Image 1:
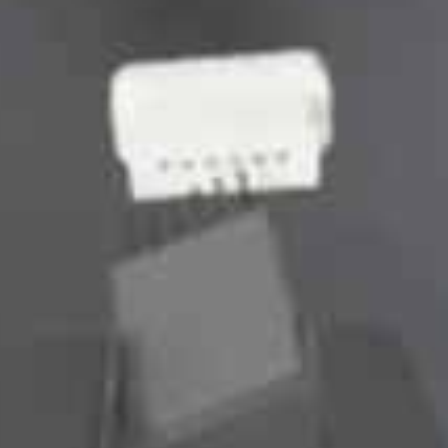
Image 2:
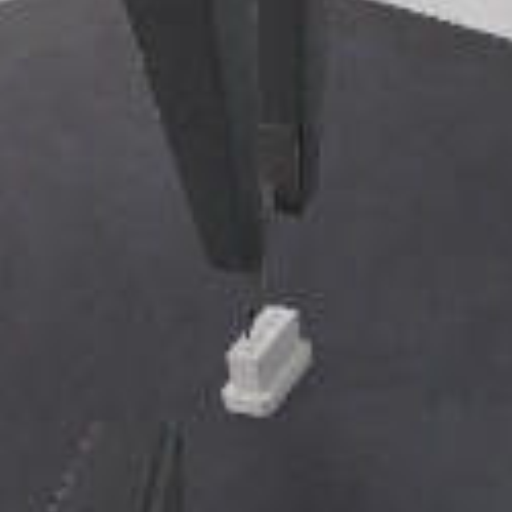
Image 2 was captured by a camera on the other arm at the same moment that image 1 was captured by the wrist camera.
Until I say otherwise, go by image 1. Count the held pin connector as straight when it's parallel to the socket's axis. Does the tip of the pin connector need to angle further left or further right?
Further right

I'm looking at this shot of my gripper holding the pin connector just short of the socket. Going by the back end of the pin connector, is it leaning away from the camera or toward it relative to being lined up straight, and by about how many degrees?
Away from the camera, 9°

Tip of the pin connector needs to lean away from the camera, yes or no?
Yes

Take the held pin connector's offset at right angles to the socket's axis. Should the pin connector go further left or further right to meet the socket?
right

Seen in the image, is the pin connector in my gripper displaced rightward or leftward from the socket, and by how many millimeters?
Leftward, 4.2 mm

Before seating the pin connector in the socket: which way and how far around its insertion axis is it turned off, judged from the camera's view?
counterclockwise 18°

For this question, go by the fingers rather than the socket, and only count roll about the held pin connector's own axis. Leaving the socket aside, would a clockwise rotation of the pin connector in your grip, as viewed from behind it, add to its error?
No
